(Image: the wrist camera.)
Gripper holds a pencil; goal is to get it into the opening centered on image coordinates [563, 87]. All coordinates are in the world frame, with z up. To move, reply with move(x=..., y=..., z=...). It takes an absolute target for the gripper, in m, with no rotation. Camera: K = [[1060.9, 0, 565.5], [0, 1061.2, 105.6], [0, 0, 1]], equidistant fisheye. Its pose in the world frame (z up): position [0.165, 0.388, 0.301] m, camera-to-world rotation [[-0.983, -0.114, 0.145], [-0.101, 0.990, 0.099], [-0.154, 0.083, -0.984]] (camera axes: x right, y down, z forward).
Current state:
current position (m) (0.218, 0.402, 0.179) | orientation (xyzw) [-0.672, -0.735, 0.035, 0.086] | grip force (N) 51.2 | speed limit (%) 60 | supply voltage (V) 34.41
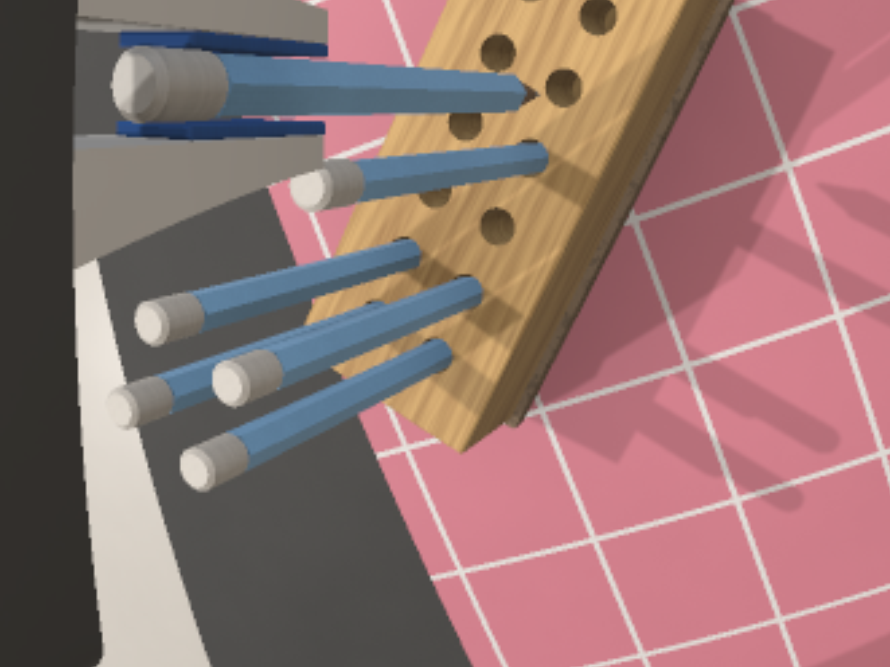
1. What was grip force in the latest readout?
51.2 N

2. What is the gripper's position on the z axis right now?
0.179 m

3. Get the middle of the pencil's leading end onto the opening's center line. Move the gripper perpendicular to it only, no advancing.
move(x=0.225, y=0.401, z=0.178)
